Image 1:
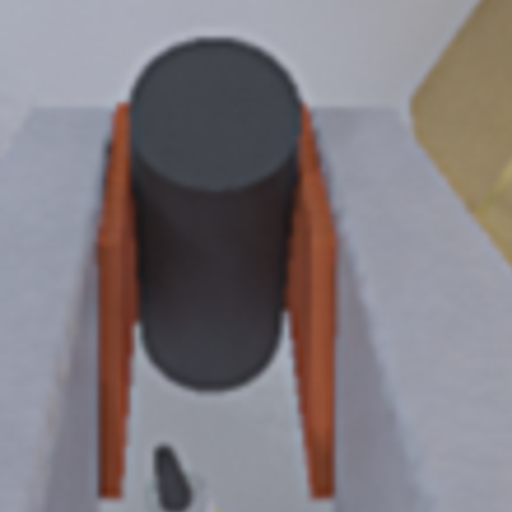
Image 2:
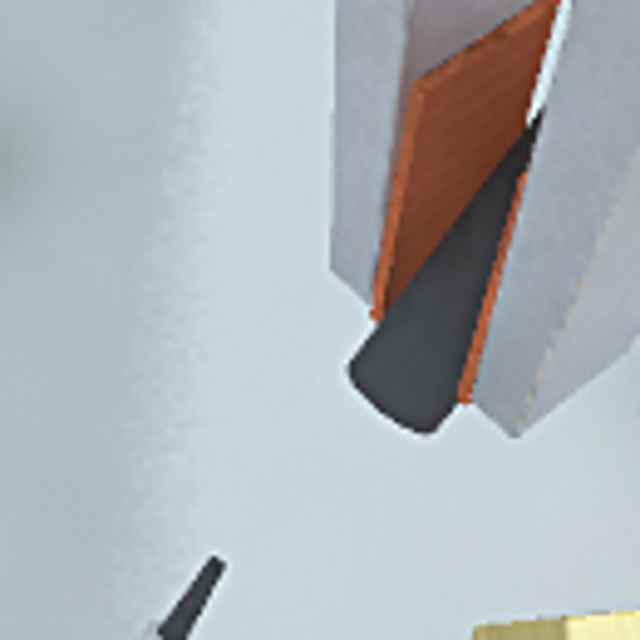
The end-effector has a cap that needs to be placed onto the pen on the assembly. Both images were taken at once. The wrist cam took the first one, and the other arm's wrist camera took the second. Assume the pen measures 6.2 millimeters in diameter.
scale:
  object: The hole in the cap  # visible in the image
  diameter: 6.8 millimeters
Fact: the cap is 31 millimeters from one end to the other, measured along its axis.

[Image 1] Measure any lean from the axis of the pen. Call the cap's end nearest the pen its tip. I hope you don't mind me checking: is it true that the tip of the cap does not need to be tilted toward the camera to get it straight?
No
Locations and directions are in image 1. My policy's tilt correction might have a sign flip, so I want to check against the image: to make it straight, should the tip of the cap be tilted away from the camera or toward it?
The tip should be tilted toward the camera.
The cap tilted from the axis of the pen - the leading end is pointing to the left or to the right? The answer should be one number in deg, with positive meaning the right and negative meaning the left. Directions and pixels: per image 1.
-5
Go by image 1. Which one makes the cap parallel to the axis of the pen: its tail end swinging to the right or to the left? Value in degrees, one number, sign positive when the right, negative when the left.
-5
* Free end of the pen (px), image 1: (163, 455)
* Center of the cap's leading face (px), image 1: (211, 326)
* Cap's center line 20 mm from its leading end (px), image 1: (213, 198)
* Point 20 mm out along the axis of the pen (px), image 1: (135, 357)
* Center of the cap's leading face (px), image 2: (390, 400)
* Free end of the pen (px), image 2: (218, 562)
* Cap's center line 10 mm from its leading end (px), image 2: (455, 315)
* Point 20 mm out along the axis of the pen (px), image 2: (320, 398)
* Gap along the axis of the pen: 24.0 mm
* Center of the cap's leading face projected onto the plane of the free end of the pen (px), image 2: (261, 598)
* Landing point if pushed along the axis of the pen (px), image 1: (236, 447)
